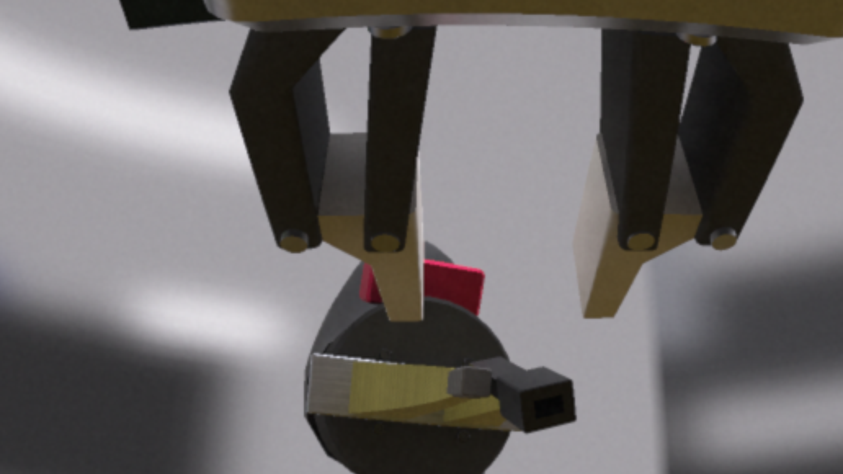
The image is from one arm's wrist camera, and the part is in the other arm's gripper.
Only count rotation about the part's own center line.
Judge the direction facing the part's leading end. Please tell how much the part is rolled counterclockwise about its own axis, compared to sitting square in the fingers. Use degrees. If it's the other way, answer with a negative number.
+16.9
